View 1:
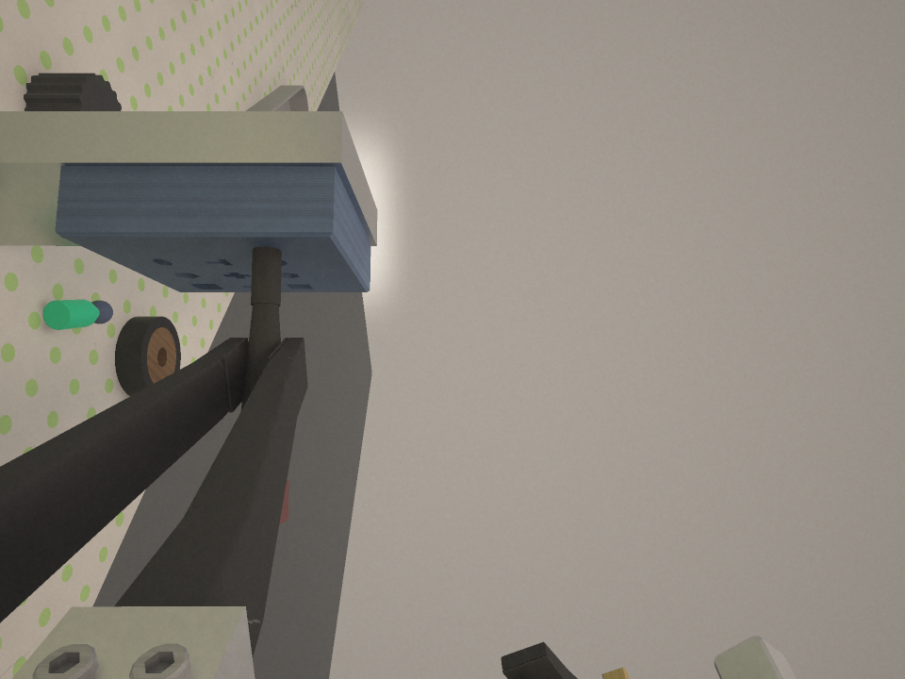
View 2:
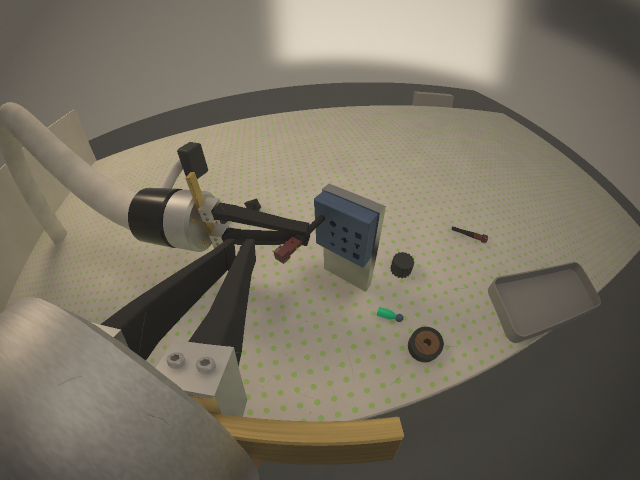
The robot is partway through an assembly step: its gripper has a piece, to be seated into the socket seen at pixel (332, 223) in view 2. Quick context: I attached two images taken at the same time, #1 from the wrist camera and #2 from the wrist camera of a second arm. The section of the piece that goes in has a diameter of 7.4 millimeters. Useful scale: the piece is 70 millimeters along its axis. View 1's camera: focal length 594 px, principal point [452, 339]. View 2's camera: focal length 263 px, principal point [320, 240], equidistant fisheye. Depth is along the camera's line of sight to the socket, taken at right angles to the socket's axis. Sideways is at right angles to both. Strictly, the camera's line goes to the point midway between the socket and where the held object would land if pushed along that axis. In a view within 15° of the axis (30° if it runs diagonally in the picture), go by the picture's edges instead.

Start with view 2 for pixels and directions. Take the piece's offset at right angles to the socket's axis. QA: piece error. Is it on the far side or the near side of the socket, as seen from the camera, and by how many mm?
Far side, 5.1 mm
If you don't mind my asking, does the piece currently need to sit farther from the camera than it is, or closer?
closer
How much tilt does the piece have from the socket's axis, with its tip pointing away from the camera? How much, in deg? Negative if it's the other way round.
1
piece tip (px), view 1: [267, 250]
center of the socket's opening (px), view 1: [272, 262]
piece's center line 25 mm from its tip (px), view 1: [264, 344]
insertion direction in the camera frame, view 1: [0.00, -0.99, 0.13]
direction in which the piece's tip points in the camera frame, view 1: [-0.02, -0.99, 0.12]
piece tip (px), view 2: [322, 217]
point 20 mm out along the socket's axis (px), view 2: [321, 234]
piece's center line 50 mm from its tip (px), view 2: [292, 245]
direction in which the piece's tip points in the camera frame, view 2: [0.59, -0.58, 0.56]
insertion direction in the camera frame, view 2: [0.60, -0.59, 0.55]
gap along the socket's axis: 0.2 mm
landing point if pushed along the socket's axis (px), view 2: [322, 217]
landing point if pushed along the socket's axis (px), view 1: [267, 249]
